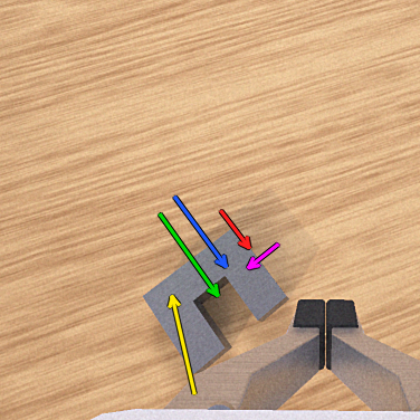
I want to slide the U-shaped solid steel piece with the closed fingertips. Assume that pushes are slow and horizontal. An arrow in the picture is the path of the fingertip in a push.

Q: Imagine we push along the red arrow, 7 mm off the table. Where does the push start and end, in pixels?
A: From (221, 211) to (248, 247)

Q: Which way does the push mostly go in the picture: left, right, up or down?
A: down

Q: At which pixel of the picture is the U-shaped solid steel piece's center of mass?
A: (216, 294)

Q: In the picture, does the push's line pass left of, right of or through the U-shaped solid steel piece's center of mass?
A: Right of it

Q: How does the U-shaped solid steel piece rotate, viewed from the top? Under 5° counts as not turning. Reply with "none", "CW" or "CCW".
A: CW
